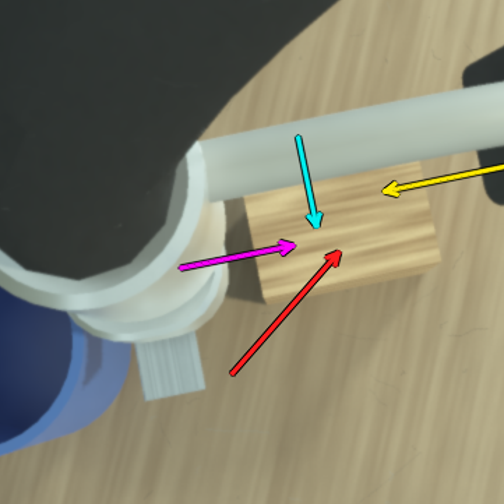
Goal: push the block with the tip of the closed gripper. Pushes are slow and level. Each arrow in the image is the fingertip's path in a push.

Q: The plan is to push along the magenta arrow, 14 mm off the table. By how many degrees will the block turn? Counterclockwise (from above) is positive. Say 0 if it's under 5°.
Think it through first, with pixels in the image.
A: The push goes from (181, 268) to (292, 245).
In the image, it goes mostly right.
The center of mass is at (339, 233).
The push's line passes through the center of mass.
Pushing right, through the center of mass, slides it with almost no turn.
Answer: 0
